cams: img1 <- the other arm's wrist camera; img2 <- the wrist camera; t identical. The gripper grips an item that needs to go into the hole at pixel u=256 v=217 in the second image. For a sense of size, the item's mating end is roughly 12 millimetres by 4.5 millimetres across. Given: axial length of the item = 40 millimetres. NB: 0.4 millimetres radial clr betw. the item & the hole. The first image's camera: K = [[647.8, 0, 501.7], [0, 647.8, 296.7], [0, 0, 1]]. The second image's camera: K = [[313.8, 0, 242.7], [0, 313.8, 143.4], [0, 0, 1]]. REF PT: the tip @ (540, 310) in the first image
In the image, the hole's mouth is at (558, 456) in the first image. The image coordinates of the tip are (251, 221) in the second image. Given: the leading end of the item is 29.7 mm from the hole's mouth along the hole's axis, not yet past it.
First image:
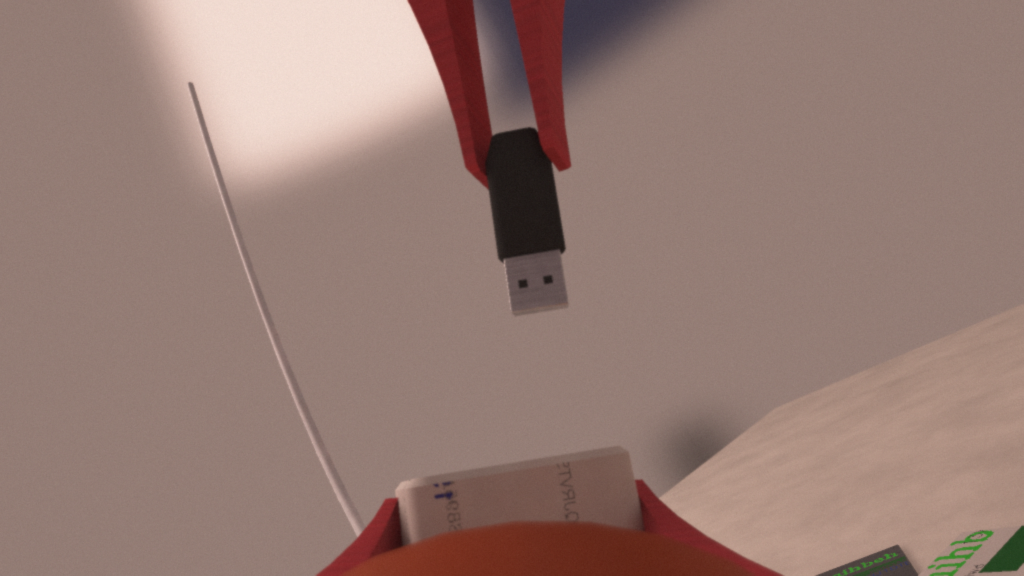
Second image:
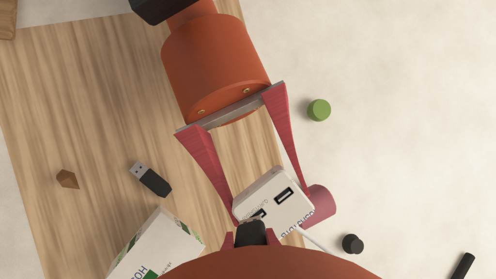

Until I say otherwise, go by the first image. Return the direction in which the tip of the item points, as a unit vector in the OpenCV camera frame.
[0.13, 0.96, -0.23]
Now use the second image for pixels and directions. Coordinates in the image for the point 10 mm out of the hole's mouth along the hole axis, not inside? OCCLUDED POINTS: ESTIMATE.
(257, 222)
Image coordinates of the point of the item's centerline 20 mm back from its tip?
(250, 234)
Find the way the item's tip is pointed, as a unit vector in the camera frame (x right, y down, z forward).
[0.03, -0.07, 1.00]
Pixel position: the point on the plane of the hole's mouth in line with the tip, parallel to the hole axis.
(249, 206)
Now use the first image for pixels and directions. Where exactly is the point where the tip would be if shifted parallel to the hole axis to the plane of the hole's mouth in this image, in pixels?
(566, 454)
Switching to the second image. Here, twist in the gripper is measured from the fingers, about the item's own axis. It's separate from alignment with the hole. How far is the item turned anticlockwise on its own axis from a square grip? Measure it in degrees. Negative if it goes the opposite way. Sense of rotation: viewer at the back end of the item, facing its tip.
12
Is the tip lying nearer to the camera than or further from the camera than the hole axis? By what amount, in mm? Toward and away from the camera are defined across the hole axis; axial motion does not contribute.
Nearer, 7.7 mm
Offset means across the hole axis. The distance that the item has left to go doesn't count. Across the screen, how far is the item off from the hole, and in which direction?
3.5 mm to the left
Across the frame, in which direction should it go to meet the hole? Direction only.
right
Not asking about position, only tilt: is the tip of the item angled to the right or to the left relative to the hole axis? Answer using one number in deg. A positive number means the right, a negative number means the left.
2
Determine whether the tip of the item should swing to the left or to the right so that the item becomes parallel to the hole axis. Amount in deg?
Left, 2°
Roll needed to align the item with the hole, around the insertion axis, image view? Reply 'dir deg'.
ccw 22
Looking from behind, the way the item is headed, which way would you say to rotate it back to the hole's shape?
Counterclockwise.
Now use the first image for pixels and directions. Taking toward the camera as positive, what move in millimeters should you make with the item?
-8.3 mm
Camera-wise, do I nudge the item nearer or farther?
farther
